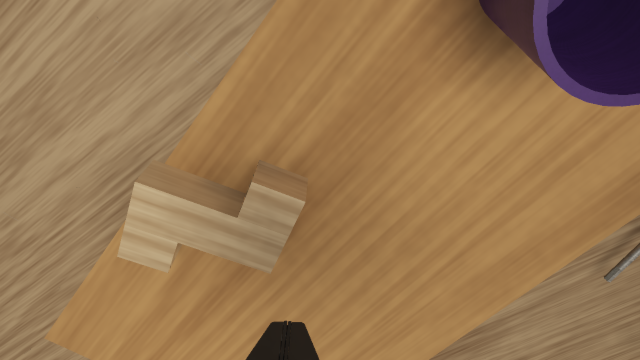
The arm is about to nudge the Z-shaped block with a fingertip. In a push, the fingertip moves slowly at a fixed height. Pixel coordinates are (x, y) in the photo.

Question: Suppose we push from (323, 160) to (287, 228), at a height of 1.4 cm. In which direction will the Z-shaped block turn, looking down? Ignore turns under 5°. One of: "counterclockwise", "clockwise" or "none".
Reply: clockwise
